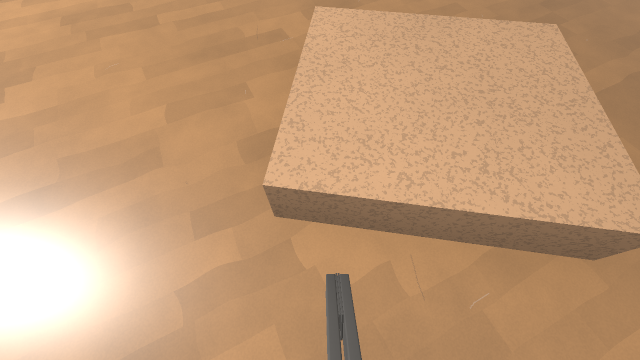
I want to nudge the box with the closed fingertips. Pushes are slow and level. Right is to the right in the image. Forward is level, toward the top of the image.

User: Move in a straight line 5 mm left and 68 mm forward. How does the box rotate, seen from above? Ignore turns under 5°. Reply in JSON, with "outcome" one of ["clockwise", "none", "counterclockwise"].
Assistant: {"outcome": "clockwise"}

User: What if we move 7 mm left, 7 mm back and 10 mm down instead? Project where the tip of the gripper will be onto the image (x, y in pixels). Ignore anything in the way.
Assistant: (317, 309)

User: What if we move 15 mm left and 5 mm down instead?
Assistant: (297, 287)

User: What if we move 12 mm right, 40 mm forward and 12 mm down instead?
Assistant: (357, 202)

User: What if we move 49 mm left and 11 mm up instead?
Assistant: (197, 279)
